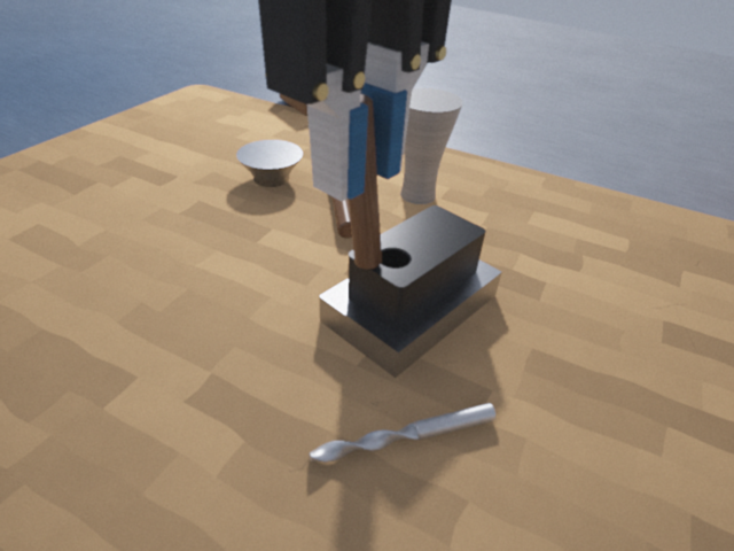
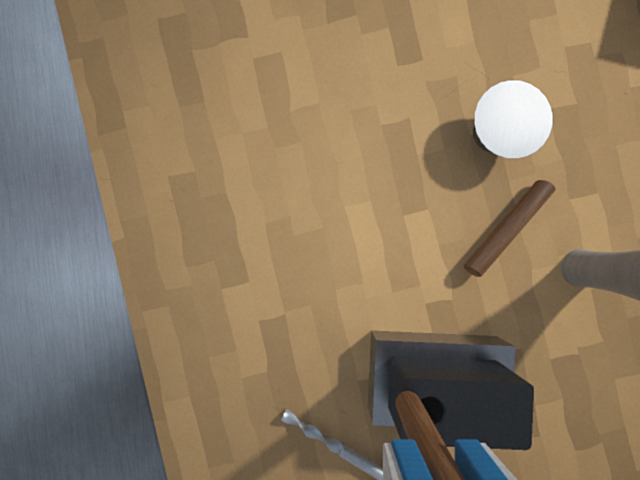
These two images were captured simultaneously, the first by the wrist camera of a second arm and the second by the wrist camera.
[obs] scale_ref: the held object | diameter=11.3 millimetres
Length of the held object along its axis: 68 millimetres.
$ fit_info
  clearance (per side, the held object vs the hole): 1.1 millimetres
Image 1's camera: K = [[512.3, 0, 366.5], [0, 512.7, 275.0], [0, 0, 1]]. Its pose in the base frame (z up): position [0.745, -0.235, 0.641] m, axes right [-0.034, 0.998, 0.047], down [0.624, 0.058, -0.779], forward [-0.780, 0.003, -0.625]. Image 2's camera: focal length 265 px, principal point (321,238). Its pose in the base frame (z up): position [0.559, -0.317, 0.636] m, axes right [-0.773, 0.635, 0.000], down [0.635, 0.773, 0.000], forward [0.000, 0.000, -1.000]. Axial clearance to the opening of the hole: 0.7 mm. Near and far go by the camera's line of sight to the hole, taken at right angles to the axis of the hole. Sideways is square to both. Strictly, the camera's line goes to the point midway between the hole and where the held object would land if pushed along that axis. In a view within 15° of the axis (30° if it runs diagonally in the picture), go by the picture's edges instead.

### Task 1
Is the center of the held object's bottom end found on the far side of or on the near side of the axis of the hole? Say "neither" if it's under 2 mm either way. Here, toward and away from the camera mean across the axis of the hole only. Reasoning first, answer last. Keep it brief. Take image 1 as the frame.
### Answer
Image 1: leading end at (368,262), hole at (393,257)
Image 2: leading end at (407,402), hole at (430,412)
Let g be the gap along the axis, d the offset away from image 1's camera, and s the offset to the right in image 1
s ≈ -10.4 mm
In image 1 it looks -2.9 mm out along the axis: 0.8 g + 0.59 d + 0.02 s = -2.9
In image 2 it looks -6.5 mm across the axis (right is positive): 1.0 d + 0.09 s = -6.5
Solving: g = 0.7 mm, d = -5.6 mm
So: Near side
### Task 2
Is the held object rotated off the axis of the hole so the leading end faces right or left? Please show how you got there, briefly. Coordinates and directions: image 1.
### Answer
Leading end at (368,262)
30 mm back along its center line: (363,198)
If it were straight, that would be at (372,198)
The difference has a component of 9.0 px left
At about 2.66 px/mm, that's 9.0 / 2.66 = 3.4 mm
Its rear end leans asin(3.4 / 30) = 7° that way, so its leading end points right
So: Right
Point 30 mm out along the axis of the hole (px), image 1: (400,195)
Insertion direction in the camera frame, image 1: [-0.05, 0.78, 0.63]
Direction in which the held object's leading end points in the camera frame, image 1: [0.07, 0.78, 0.63]
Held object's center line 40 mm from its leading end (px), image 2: (439,470)
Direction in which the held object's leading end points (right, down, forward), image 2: [0.07, 0.08, 0.99]
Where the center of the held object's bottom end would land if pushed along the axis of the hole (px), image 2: (407,401)
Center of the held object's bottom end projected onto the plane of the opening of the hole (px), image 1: (368,263)
